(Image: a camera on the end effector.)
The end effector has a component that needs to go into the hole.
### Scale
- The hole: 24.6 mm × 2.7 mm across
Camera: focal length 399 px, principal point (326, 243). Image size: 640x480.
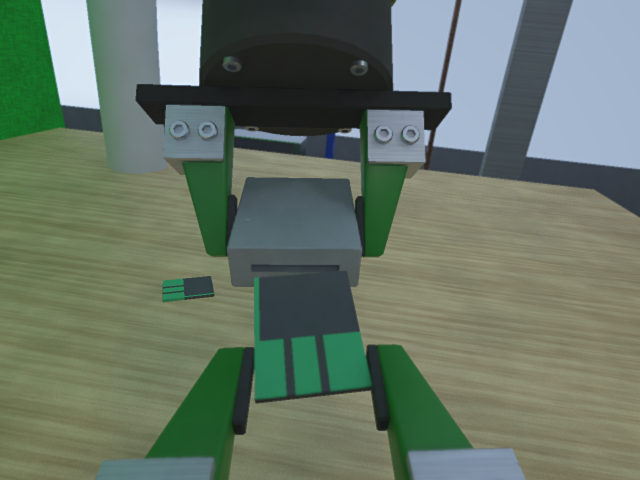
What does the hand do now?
Tilt the component's rear end 5.8° left and 8.5° toward the camera, pivoting on its leading end. Shift the component 1.7 mm left and 2.9 mm away from the camera. Then guide it straight in.
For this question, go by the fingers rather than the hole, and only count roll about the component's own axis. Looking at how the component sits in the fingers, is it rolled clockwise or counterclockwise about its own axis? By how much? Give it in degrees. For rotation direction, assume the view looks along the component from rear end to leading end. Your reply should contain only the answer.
Clockwise, 0.4°
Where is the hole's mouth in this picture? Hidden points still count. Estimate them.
(295, 268)
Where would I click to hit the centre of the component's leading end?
(301, 276)
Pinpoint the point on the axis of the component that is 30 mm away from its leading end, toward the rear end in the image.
(313, 385)
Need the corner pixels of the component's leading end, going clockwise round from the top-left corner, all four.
(254, 277), (346, 270), (346, 275), (254, 282)
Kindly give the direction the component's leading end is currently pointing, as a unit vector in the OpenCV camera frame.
[-0.13, -0.70, 0.70]
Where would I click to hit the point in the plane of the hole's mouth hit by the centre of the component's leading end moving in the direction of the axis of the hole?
(301, 260)
